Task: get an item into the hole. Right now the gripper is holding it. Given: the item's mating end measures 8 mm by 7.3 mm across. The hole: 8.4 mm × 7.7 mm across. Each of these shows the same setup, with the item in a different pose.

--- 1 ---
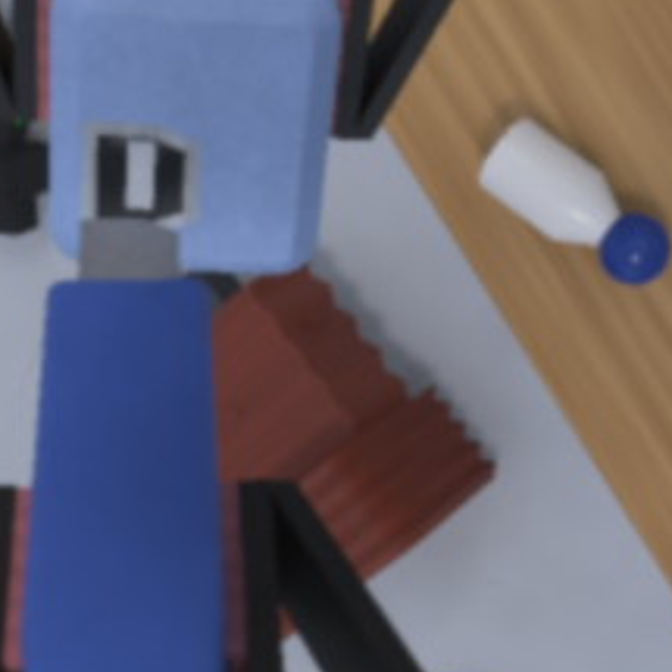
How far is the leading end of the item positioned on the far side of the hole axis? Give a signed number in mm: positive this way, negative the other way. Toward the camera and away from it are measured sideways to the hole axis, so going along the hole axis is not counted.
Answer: -3.8
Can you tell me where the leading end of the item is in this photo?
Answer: (132, 262)
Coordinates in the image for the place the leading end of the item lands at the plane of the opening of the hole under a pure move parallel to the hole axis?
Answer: (133, 140)

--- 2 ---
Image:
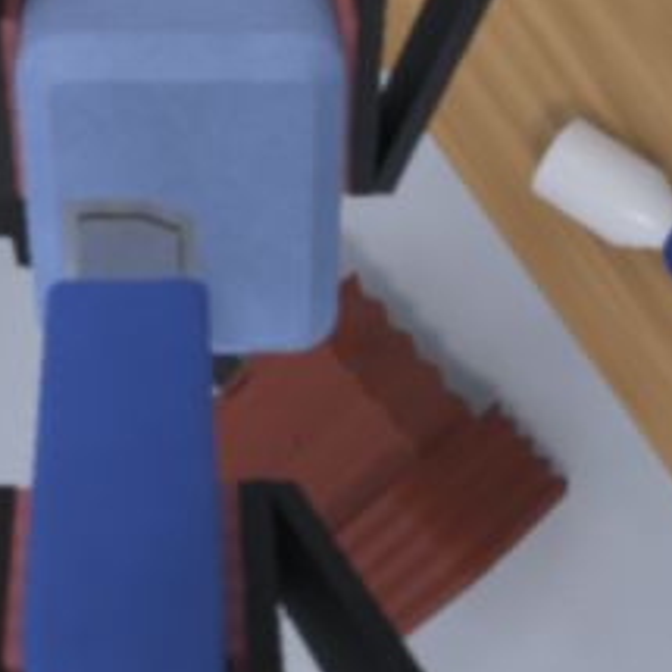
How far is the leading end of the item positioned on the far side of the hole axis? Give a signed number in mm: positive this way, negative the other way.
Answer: 0.0
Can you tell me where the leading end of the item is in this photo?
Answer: (132, 262)
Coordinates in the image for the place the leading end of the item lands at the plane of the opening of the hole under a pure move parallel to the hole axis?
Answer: (132, 261)

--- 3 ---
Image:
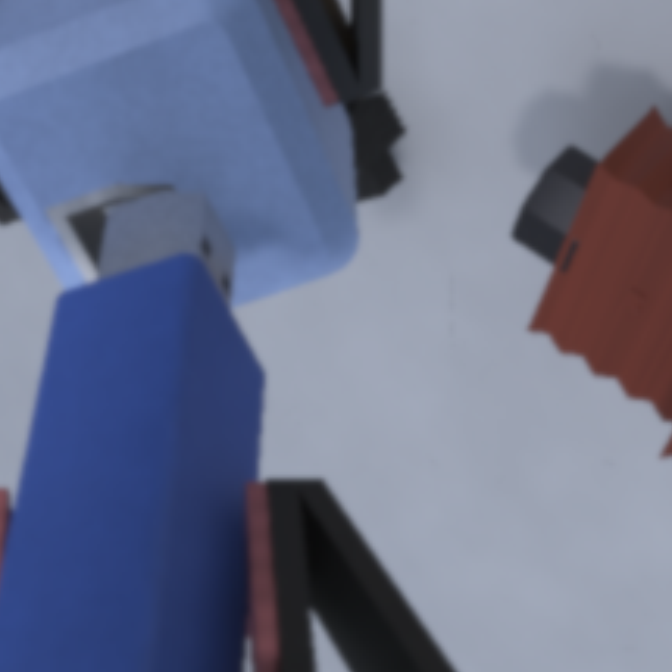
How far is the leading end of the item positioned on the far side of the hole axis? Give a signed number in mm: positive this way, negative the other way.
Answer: -3.3
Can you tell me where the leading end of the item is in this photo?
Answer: (177, 233)
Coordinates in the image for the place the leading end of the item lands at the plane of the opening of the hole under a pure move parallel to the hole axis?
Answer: (178, 210)

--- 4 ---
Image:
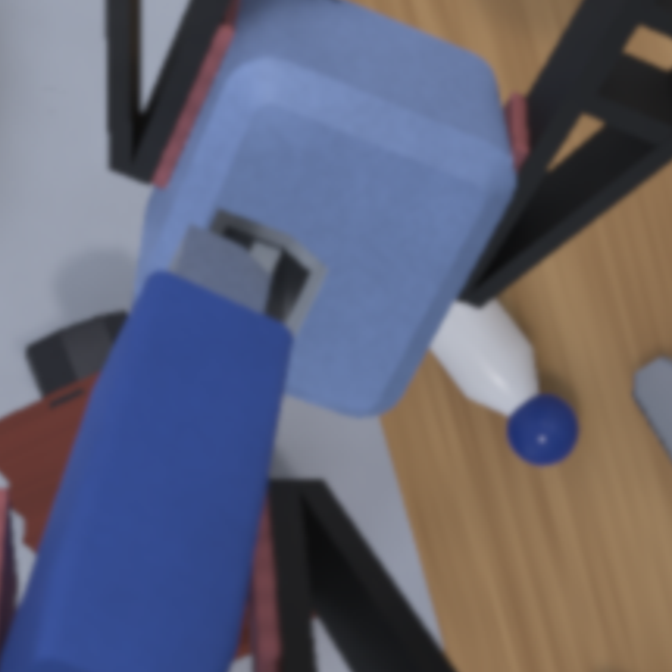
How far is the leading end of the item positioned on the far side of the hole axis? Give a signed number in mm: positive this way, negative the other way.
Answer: -1.5
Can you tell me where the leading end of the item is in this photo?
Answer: (213, 282)
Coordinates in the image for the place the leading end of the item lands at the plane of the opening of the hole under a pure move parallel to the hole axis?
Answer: (215, 265)

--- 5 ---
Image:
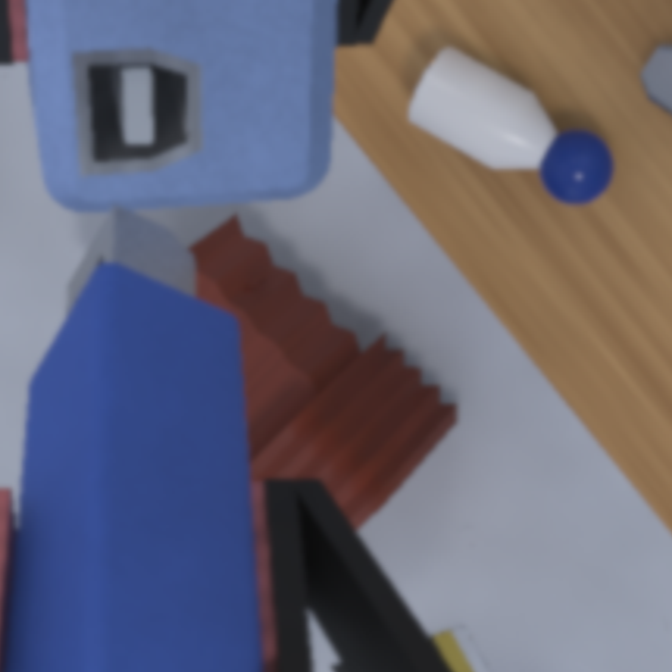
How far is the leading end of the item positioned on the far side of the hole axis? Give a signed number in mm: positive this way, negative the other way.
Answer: 6.3
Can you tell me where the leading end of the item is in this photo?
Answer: (134, 262)
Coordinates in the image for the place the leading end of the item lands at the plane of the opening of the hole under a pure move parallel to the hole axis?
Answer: (118, 188)

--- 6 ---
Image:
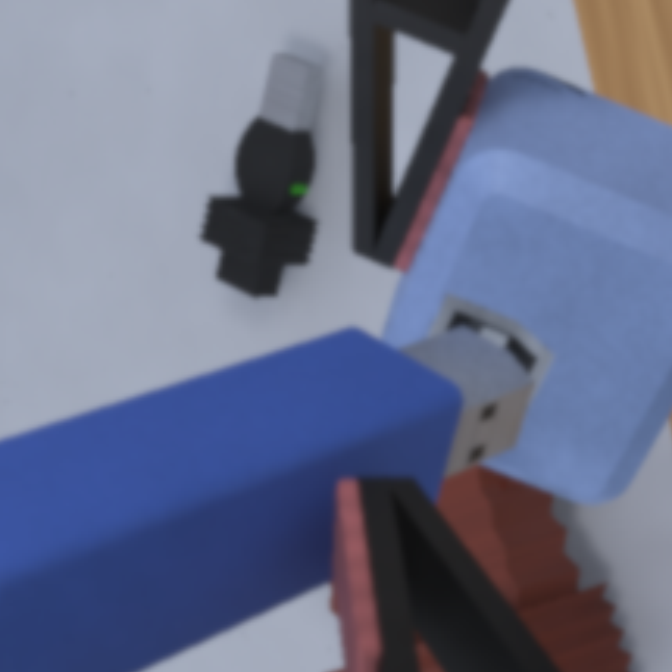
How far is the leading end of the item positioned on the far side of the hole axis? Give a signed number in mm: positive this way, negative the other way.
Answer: -3.0
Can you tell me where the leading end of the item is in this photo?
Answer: (489, 392)
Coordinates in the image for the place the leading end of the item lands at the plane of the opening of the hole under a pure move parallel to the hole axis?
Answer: (500, 339)

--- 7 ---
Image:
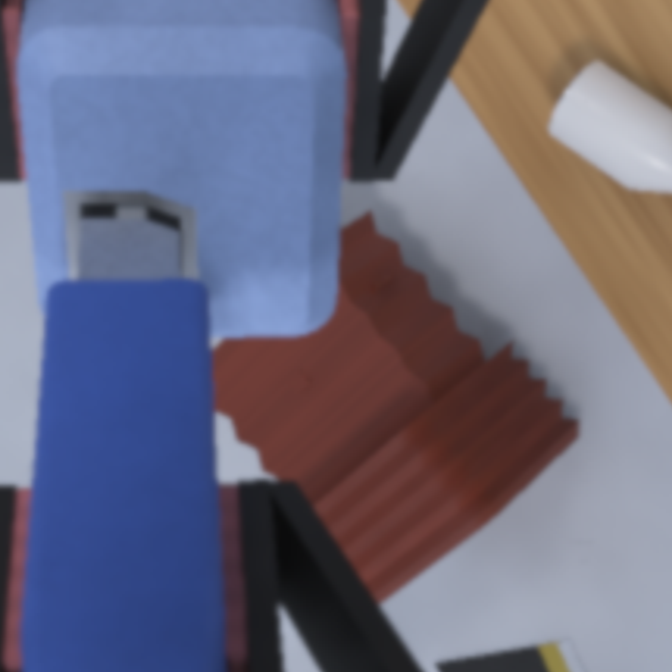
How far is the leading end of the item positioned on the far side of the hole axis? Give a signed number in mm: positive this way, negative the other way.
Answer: 0.0
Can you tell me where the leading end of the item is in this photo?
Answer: (132, 262)
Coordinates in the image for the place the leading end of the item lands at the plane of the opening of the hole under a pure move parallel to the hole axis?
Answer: (132, 249)
